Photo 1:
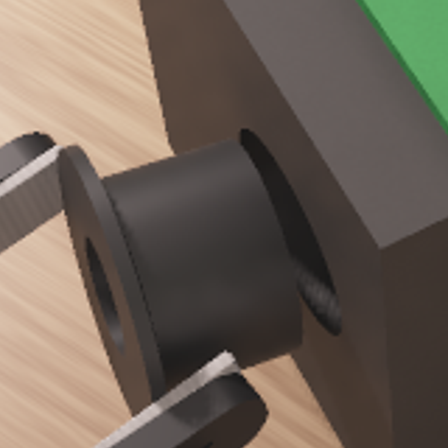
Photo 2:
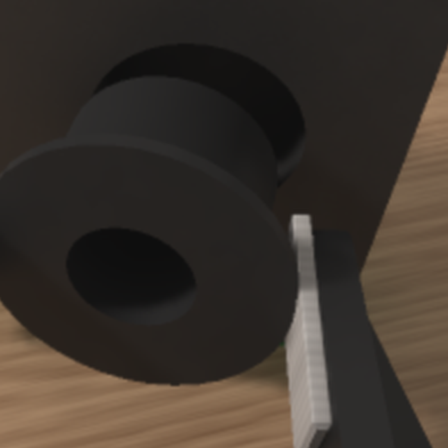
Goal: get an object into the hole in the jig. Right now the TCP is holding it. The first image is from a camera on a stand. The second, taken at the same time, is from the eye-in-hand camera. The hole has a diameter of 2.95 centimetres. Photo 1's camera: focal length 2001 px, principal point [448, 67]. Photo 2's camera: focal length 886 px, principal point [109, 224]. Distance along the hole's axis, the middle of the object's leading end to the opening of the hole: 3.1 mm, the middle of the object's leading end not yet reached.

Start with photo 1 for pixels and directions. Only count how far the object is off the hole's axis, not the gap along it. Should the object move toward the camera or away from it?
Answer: toward
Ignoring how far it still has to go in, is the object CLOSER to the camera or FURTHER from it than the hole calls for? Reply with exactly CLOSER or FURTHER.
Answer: FURTHER
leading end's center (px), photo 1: [262, 244]
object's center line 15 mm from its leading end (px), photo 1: [152, 280]
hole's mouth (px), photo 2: [194, 134]
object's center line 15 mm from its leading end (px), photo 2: [143, 242]
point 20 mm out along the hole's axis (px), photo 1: [147, 298]
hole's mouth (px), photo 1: [289, 232]
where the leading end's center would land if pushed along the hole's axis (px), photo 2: [173, 153]
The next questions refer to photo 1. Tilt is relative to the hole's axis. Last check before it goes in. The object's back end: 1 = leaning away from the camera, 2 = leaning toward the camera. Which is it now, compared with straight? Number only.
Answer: 2
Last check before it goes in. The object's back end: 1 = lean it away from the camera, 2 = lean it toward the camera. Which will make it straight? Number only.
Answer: 1
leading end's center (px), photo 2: [170, 168]
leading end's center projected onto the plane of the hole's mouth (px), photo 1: [283, 234]
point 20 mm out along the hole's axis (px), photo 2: [173, 245]
